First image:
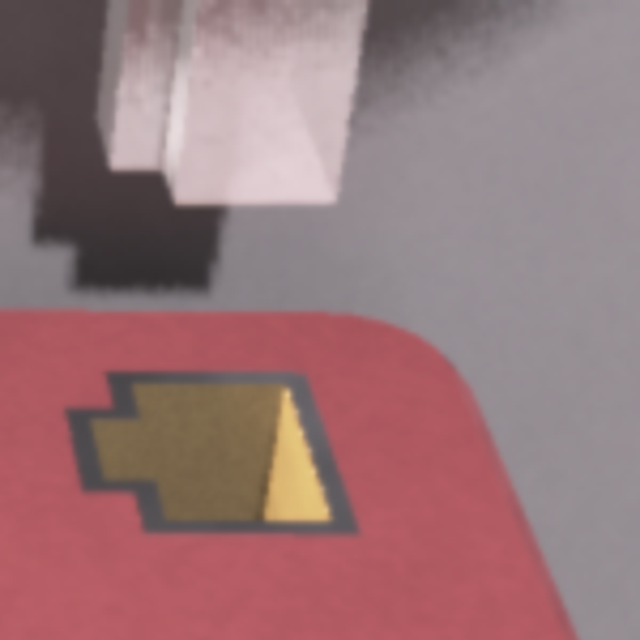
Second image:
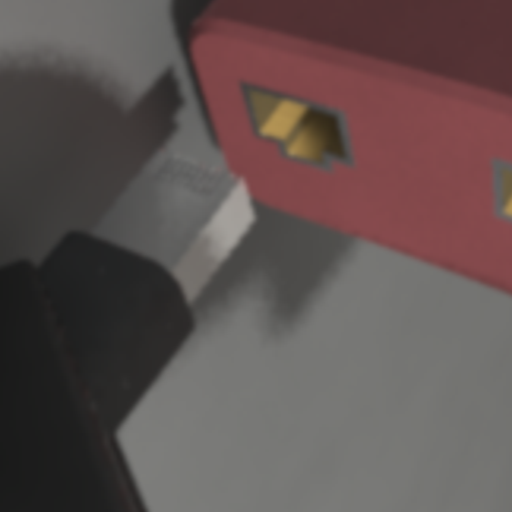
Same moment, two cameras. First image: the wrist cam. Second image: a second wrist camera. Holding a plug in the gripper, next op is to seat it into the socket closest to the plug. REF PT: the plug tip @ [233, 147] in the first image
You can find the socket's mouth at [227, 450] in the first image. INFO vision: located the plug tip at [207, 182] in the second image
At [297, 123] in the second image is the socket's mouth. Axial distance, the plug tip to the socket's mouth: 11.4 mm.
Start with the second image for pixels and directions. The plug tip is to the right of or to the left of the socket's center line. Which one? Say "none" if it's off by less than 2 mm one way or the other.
Left
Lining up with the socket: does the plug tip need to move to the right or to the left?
Right
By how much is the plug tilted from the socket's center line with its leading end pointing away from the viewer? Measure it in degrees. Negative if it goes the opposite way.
0
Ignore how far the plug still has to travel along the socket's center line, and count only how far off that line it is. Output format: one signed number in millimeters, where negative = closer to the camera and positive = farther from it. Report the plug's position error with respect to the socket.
3.5
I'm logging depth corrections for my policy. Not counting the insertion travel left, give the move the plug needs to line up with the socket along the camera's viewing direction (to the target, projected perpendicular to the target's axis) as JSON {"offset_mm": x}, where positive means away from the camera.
{"offset_mm": -3.5}
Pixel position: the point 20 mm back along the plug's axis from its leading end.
[105, 312]
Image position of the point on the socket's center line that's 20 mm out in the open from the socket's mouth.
[204, 248]
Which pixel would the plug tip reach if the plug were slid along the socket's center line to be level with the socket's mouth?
[259, 115]
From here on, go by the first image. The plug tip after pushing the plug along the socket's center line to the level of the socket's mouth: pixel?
[198, 390]
